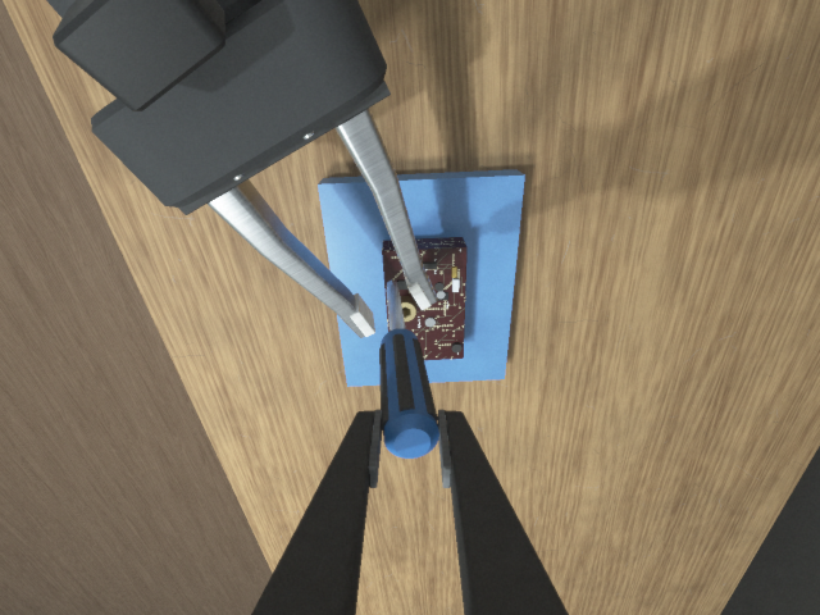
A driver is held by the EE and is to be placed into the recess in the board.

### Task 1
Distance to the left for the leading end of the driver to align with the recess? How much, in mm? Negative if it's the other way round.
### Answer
-9
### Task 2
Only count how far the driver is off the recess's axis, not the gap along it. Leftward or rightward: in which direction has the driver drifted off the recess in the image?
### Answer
Leftward
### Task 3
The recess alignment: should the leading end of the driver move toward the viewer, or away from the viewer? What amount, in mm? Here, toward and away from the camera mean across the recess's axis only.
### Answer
27 mm away
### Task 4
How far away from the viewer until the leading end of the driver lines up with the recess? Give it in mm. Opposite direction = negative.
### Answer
27
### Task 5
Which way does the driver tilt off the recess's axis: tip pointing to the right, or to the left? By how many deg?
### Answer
3° left
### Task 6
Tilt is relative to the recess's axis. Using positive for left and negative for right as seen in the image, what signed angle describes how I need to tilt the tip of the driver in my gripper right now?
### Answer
-3°
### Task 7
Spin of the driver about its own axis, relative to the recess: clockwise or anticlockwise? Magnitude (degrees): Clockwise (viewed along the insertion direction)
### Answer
Unclear from this view: probably between 13° clockwise and 19° anticlockwise. I'd look again from closer, or from another side.
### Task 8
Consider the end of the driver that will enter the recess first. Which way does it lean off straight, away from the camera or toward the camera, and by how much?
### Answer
Away from the camera, 7°
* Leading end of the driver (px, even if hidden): (392, 285)
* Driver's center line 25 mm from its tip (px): (393, 299)
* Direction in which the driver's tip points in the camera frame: [-0.08, -0.38, 0.92]
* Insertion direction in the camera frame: [-0.03, -0.48, 0.88]
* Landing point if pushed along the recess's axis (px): (392, 277)
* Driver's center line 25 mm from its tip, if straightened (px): (391, 304)
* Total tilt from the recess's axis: 7°
